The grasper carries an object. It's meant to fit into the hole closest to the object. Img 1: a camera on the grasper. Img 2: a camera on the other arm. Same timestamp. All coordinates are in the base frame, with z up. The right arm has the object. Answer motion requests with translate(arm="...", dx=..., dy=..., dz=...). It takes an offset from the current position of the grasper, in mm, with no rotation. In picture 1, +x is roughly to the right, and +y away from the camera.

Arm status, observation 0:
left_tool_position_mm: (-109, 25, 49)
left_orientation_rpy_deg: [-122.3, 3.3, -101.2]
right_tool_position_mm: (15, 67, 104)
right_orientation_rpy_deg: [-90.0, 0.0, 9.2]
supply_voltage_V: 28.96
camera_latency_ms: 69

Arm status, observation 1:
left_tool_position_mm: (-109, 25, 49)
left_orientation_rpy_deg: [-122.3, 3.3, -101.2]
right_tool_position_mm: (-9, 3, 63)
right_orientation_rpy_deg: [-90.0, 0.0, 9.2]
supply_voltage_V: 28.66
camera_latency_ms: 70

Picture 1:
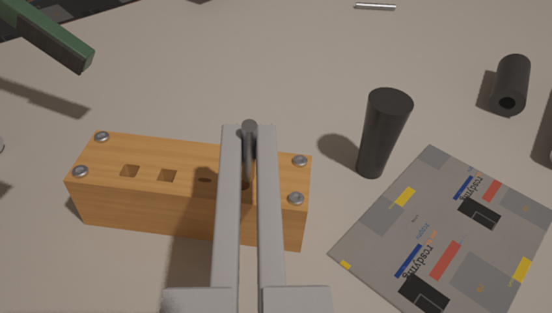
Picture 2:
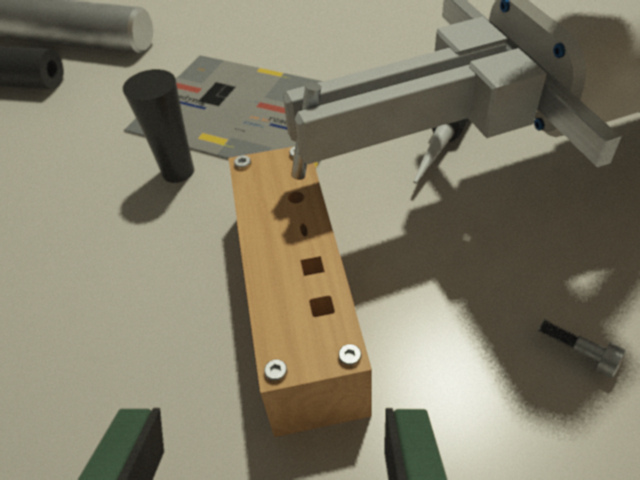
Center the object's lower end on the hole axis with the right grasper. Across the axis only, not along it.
translate(arm="right", dx=-3, dy=2, dz=0)

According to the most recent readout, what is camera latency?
70 ms

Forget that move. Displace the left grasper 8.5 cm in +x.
translate(arm="left", dx=85, dy=0, dz=0)

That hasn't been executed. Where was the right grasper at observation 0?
(15, 67, 104)
